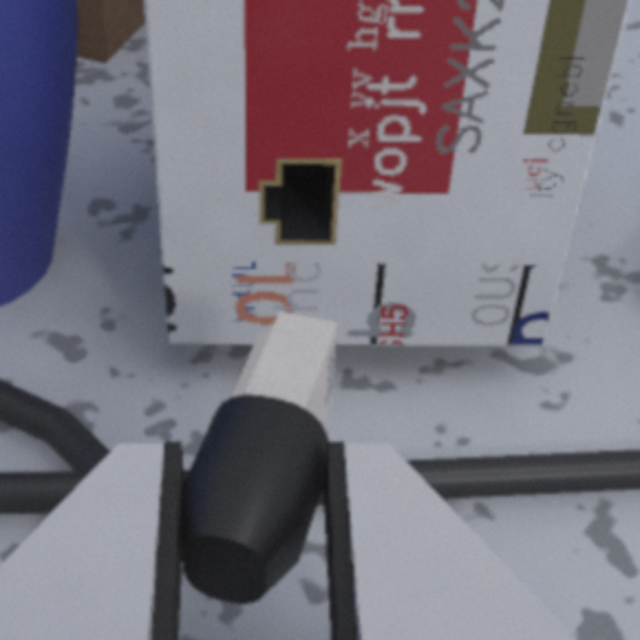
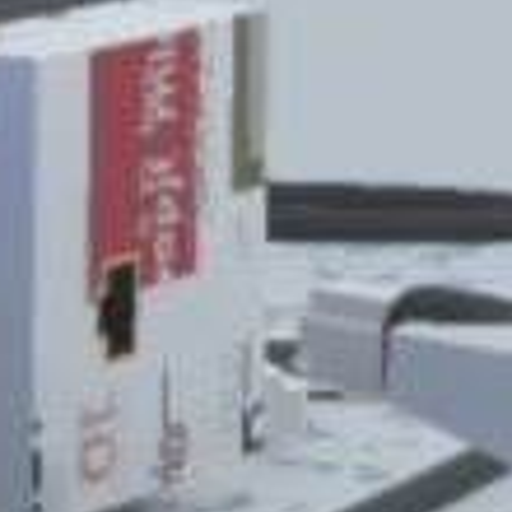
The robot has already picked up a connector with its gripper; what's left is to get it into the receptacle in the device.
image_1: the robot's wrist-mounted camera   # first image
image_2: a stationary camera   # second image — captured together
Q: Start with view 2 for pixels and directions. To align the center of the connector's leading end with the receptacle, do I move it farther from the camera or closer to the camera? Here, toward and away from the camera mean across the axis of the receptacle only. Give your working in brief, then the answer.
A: View 2: leading end at (328, 329), receptacle at (121, 309)
View 1: leading end at (307, 355), receptacle at (307, 203)
Let g be the gap along the axis, d the offset away from view 2's camera, and s the offset downward in view 2
s ≈ -0.4 mm
In view 2 it looks 25.4 mm out along the axis: 0.86 g + 0.52 d = 25.4
In view 1 it looks -0.9 mm across the axis (right is positive): 0.95 d - 0.3 s = -0.9
Solving: g = 30.2 mm, d = -1.1 mm
So: Farther
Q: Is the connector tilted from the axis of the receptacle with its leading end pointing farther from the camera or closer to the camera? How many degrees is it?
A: Farther, 16°
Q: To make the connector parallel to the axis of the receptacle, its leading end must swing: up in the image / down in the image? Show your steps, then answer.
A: Leading end at (328, 329)
10 mm back along its center line: (386, 340)
If it were straight, that would be at (400, 337)
The difference has a component of 4.5 px down in the image
At about 8.35 px/mm, that's 4.5 / 8.35 = 0.5 mm
Its tail end leans asin(0.5 / 10) = 3° that way, so its leading end points up in the image
So: Down
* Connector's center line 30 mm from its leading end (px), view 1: (231, 550)
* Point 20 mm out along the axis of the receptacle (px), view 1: (312, 301)
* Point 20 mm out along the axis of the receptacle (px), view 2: (259, 325)
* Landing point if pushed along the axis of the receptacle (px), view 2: (117, 305)
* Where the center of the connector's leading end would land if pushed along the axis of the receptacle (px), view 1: (300, 198)
